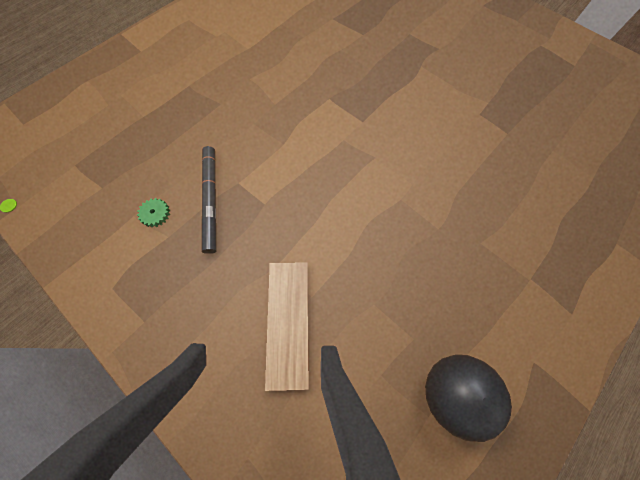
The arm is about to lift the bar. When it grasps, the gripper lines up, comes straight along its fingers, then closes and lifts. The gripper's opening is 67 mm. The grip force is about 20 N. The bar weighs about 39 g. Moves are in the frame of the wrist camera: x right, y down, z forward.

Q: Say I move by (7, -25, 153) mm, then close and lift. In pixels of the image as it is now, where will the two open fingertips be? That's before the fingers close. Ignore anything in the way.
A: (266, 278) and (326, 279)

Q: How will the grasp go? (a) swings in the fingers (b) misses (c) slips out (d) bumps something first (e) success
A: e
